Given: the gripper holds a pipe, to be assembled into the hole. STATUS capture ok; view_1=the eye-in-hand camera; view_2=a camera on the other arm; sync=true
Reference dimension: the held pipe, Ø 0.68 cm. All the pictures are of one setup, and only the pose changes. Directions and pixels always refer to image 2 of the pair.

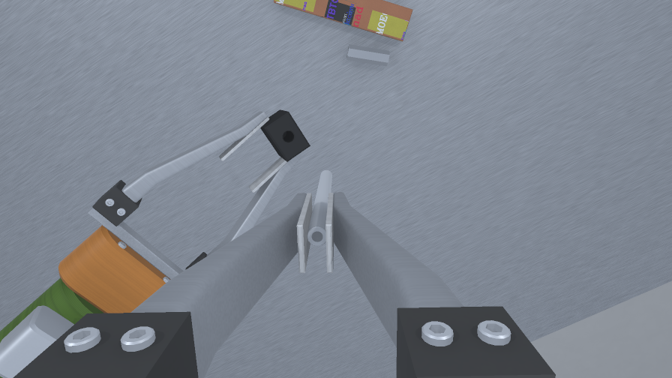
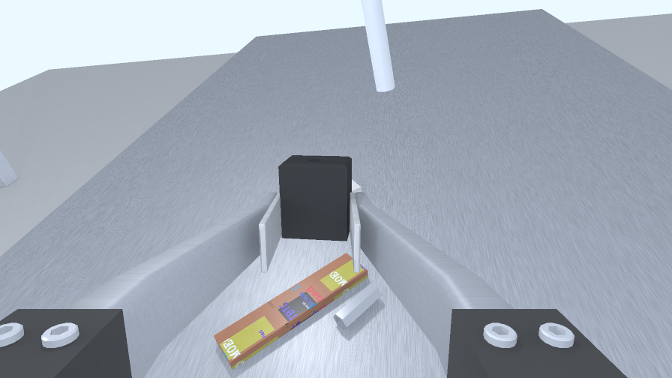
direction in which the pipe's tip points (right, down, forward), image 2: [0.22, 0.84, 0.49]

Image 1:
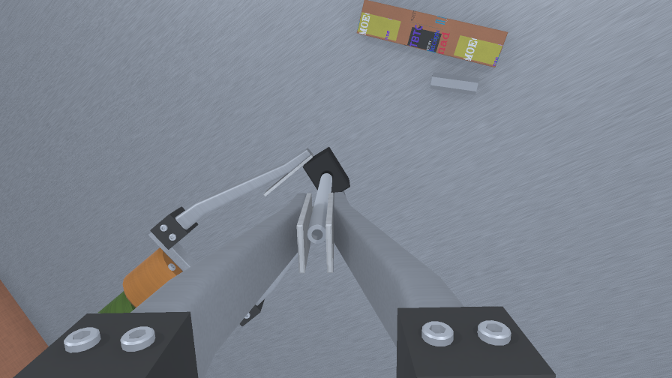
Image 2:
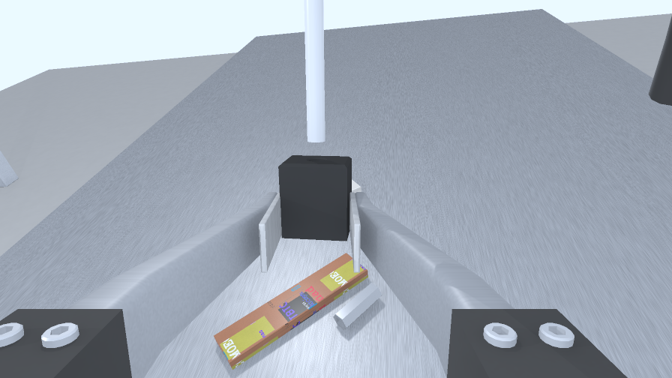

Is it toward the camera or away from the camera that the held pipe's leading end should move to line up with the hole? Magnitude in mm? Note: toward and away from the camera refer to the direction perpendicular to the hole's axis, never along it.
0.0 mm
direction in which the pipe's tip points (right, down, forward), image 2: [0.00, 0.96, 0.27]

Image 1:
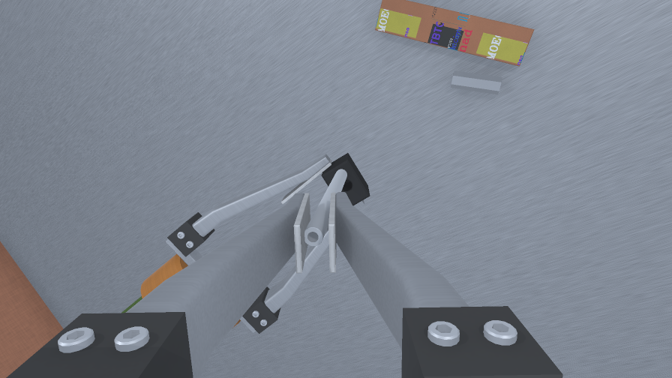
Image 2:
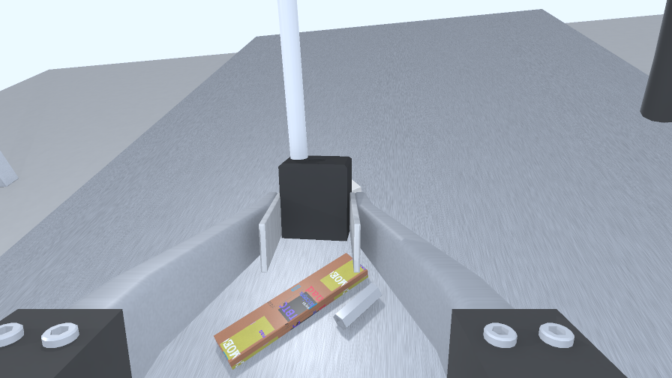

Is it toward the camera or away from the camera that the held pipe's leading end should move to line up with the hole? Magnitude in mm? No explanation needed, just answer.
toward, 2.5 mm
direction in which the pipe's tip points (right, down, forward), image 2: [0.05, 0.95, 0.32]

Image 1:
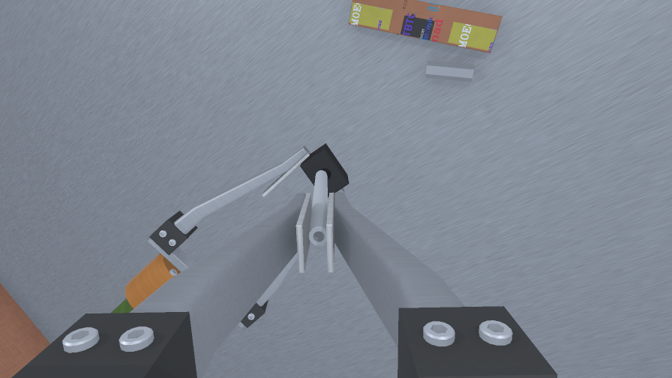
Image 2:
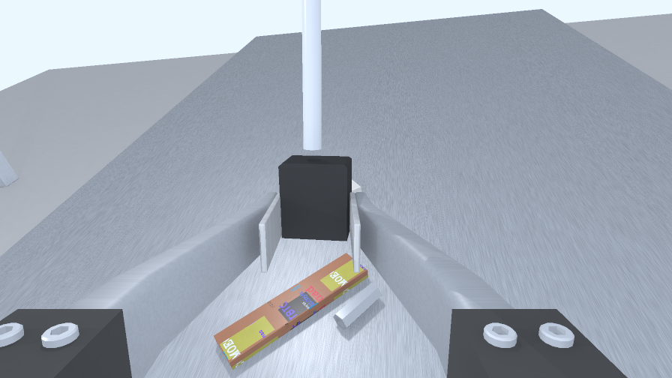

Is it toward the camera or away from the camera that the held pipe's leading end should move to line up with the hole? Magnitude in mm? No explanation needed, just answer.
away, 1.3 mm
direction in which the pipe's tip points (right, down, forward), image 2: [-0.01, 0.97, 0.25]

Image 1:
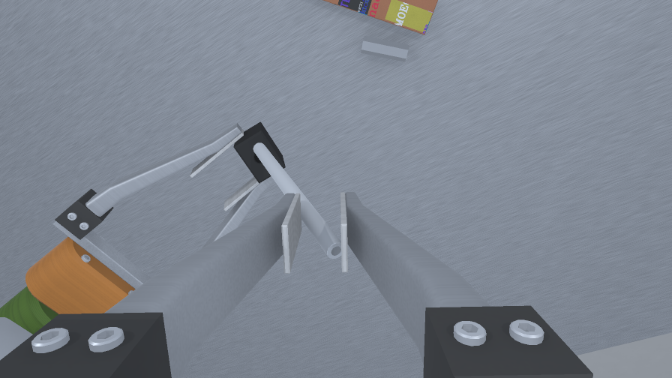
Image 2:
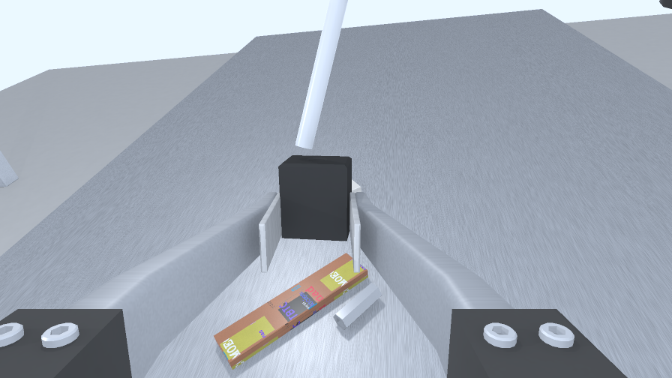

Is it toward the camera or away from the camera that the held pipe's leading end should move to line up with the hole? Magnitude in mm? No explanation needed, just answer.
toward, 3.9 mm
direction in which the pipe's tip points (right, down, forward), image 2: [-0.25, 0.96, 0.15]
